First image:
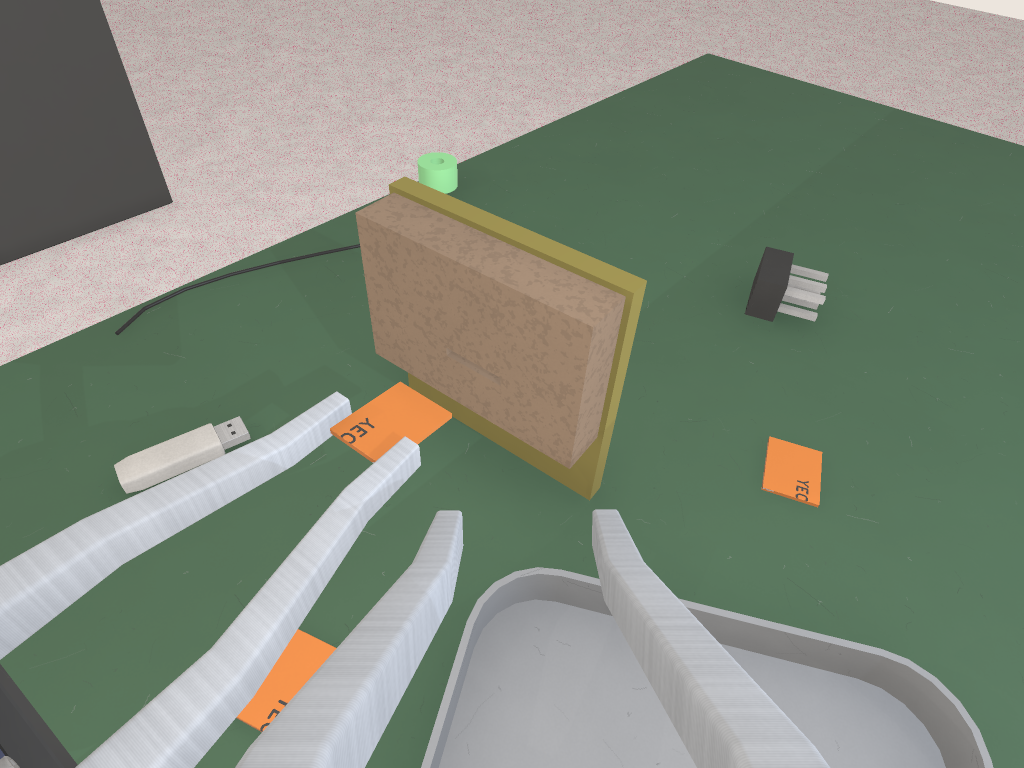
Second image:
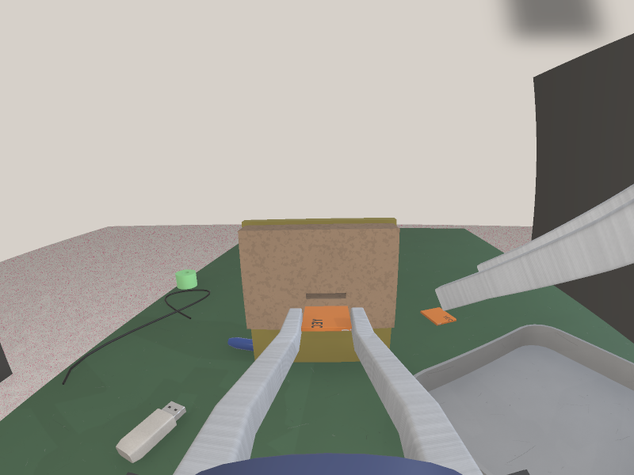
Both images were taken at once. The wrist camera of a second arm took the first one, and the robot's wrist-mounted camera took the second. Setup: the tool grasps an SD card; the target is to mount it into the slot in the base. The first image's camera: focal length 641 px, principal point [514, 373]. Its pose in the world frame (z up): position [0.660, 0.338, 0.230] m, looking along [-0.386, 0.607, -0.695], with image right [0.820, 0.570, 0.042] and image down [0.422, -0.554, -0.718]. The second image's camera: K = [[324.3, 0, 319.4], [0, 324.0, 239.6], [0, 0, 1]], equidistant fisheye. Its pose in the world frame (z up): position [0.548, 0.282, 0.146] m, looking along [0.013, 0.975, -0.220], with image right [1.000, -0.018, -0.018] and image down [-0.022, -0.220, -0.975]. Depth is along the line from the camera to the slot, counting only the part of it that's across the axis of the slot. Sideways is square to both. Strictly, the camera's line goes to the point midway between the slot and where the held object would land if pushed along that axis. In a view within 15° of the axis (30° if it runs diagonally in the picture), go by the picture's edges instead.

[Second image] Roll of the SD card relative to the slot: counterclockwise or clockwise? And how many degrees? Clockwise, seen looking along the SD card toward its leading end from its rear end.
0°
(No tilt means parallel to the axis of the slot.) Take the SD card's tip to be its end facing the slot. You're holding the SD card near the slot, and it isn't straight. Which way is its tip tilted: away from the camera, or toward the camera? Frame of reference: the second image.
away
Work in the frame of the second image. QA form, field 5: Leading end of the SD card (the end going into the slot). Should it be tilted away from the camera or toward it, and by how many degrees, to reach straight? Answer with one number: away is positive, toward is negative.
-6°
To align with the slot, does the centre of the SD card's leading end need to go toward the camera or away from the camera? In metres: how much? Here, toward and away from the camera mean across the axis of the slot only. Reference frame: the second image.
0.004 m away
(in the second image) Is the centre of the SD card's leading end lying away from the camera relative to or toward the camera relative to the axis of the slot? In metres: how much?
0.004 m toward
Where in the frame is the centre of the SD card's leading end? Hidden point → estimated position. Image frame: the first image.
[425, 399]
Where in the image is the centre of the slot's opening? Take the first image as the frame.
[472, 366]
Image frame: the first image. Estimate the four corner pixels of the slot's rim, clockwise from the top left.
[446, 347], [500, 377], [500, 385], [446, 355]
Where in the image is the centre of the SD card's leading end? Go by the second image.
[326, 307]
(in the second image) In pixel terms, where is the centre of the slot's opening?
[326, 296]
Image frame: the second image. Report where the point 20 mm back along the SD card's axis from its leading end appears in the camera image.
[326, 320]
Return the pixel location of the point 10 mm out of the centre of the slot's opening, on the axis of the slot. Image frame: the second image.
[326, 302]
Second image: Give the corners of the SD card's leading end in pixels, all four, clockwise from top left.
[305, 306], [347, 305], [347, 309], [305, 309]
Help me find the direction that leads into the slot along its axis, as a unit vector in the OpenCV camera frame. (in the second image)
[0.01, -0.22, 0.98]
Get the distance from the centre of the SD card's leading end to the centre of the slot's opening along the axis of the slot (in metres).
0.026
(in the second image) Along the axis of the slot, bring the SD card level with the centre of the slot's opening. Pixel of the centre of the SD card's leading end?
[326, 291]
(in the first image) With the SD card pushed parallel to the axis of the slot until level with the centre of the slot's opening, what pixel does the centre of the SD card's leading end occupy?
[473, 359]
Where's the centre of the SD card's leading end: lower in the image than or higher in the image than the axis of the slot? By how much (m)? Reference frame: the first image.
0.002 m higher
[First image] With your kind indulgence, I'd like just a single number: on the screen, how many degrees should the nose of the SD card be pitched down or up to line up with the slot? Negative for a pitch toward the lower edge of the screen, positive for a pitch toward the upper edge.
+3°
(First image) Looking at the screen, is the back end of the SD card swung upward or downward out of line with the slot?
upward
